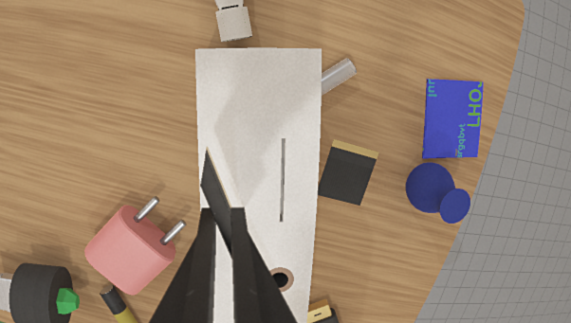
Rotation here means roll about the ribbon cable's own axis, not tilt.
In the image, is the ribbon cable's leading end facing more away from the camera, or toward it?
away

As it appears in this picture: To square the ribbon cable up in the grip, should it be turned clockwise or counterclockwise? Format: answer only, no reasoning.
clockwise
